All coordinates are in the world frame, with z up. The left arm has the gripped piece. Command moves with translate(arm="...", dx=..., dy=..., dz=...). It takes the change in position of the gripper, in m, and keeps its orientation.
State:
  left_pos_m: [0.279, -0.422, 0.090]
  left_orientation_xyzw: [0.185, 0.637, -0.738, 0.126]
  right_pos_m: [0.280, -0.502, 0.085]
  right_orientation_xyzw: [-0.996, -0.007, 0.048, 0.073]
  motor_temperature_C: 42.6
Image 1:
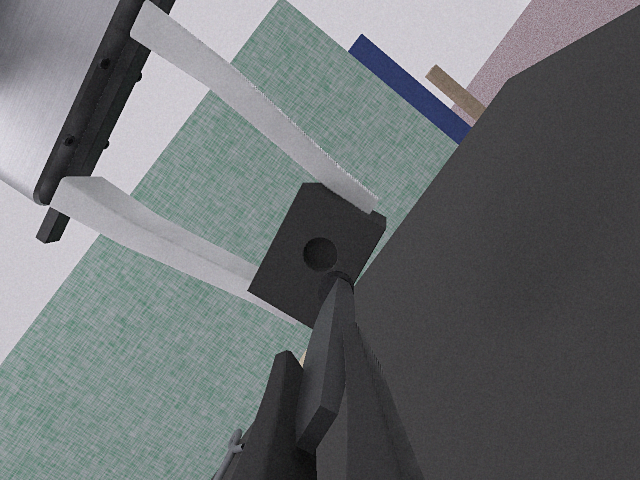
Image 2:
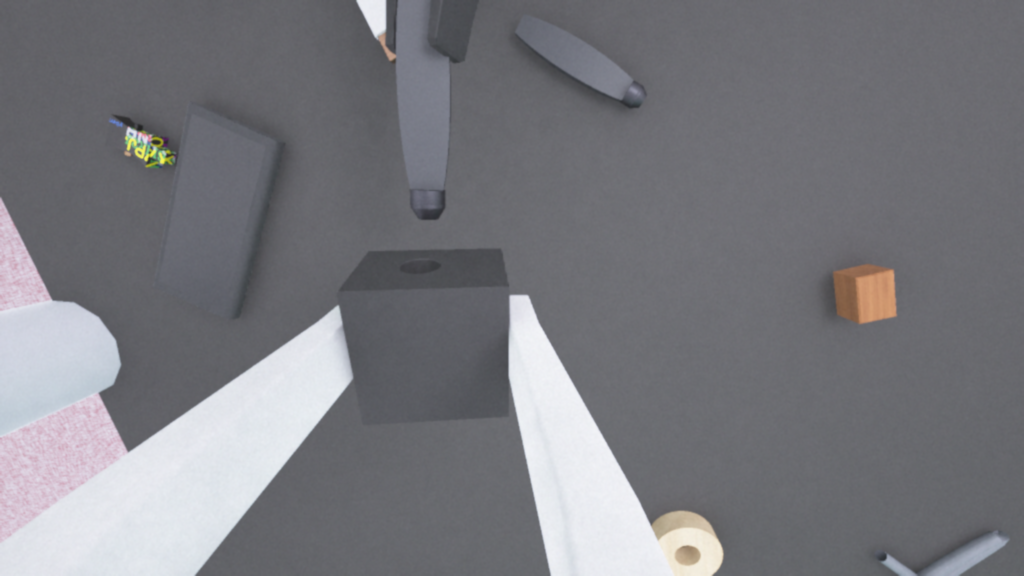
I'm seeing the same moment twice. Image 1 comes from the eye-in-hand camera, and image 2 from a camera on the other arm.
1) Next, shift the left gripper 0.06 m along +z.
translate(arm="left", dx=0.000, dy=0.000, dz=0.060)
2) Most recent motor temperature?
42.6 C
